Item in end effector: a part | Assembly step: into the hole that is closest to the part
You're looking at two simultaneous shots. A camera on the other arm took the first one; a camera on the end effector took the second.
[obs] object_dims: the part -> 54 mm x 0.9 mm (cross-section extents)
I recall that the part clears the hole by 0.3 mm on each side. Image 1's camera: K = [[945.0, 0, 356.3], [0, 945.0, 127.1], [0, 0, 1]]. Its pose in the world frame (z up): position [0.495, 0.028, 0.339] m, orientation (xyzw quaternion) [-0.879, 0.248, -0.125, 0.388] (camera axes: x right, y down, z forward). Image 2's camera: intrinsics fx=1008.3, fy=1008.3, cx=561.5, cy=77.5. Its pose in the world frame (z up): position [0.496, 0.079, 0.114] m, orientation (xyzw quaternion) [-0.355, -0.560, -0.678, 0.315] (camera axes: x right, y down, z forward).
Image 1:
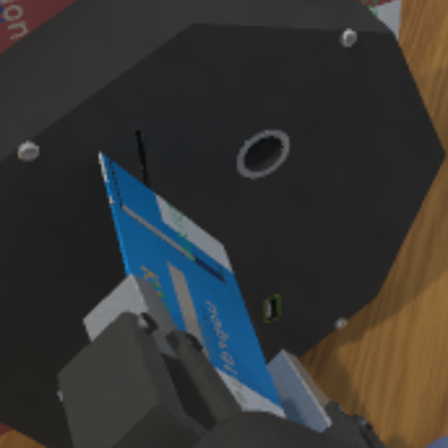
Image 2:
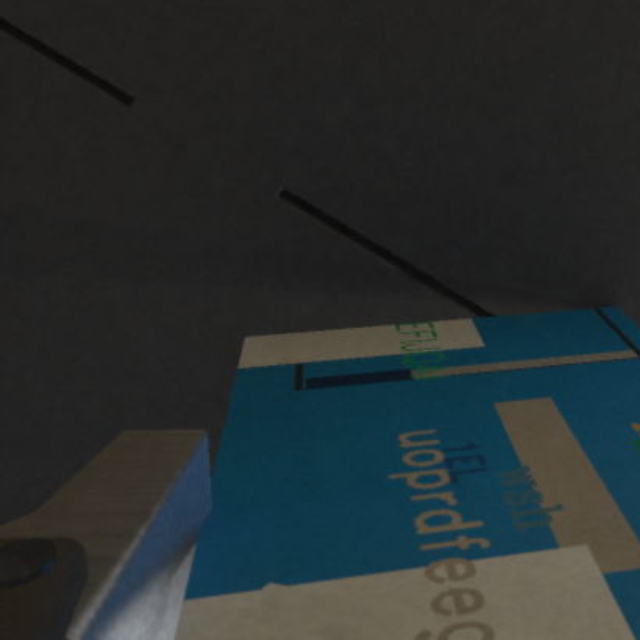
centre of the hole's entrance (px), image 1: (150, 199)
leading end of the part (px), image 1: (164, 202)
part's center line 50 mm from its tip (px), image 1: (201, 322)
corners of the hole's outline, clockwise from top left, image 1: (136, 134), (141, 132), (162, 255), (157, 257)
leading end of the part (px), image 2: (439, 323)
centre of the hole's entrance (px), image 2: (436, 287)
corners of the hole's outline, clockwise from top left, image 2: (286, 191), (585, 371), (580, 378), (281, 199)
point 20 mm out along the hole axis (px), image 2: (422, 344)
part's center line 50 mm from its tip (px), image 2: (498, 472)
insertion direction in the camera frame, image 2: [-0.03, -0.17, 0.98]
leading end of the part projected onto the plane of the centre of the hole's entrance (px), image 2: (442, 308)
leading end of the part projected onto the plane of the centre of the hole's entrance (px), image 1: (156, 190)

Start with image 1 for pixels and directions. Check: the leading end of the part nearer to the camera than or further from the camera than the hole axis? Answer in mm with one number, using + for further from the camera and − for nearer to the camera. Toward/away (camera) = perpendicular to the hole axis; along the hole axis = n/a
-1.8

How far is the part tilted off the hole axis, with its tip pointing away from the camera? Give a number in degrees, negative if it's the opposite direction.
9

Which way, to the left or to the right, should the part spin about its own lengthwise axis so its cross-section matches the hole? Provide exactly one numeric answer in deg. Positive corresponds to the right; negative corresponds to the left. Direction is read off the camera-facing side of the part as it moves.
33

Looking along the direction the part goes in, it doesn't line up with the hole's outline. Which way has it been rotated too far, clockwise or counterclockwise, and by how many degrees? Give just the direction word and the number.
counterclockwise 33

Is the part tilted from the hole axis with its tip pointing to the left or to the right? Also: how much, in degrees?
right, 10 degrees

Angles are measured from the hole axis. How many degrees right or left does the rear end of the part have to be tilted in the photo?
10° right.

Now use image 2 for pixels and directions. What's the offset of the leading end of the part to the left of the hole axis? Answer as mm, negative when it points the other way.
-1.6

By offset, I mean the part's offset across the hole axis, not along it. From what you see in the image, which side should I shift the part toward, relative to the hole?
The left
